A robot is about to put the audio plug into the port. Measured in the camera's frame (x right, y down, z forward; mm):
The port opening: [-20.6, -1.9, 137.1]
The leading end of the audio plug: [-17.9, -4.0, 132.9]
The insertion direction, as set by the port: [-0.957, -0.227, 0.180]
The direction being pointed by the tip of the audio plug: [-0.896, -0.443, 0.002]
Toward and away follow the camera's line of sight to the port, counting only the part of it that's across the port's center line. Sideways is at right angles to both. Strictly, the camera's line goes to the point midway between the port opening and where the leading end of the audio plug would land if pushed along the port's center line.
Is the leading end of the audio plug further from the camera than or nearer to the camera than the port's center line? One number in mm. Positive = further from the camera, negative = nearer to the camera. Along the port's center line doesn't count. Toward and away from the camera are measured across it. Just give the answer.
-3.8

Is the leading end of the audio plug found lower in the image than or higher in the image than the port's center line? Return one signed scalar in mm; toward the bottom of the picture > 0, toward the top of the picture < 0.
-2.6

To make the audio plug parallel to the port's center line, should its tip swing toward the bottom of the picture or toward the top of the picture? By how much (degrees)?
13 deg down

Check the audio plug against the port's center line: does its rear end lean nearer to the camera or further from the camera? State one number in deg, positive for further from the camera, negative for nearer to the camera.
10
